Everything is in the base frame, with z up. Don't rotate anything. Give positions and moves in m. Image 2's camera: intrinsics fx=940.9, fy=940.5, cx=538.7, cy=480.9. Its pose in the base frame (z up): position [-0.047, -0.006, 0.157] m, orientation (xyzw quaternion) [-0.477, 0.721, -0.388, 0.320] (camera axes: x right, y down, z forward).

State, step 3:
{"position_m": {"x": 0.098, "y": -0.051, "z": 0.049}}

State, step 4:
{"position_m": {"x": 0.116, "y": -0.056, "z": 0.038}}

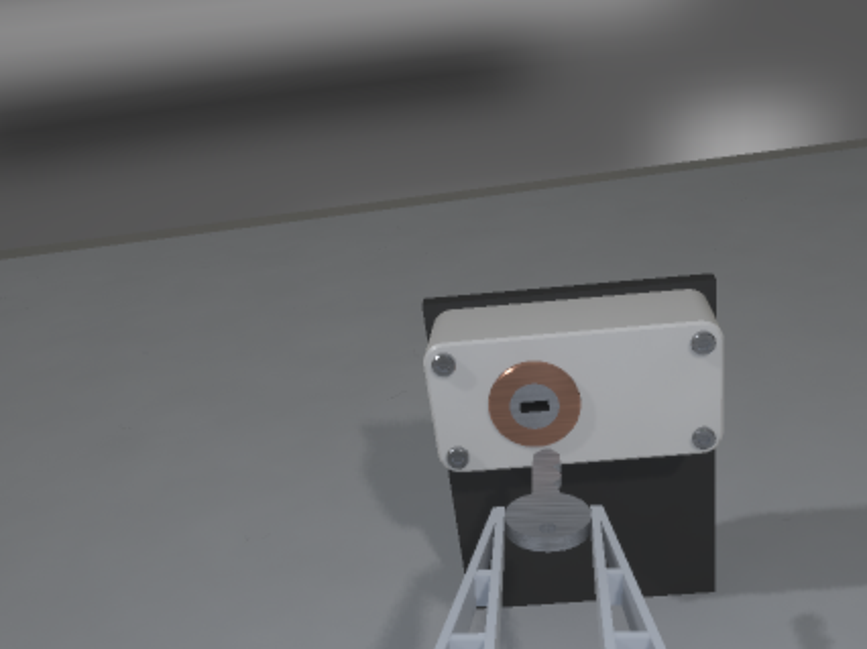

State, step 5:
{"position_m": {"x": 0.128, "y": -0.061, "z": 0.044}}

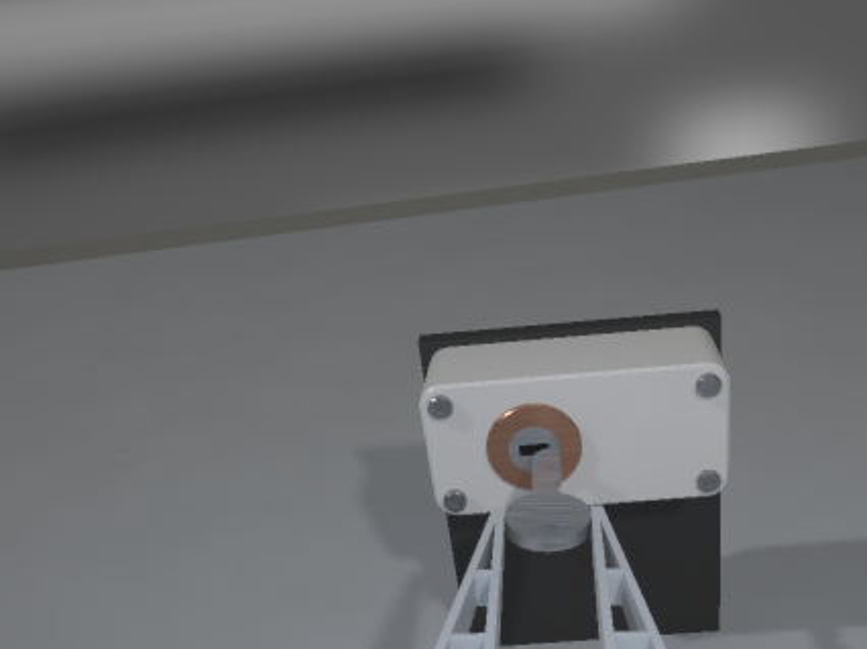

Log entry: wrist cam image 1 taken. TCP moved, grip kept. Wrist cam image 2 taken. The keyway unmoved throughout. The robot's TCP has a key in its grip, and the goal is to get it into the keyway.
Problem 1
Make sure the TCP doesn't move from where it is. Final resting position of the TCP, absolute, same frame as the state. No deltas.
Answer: {"x": 0.128, "y": -0.061, "z": 0.044}
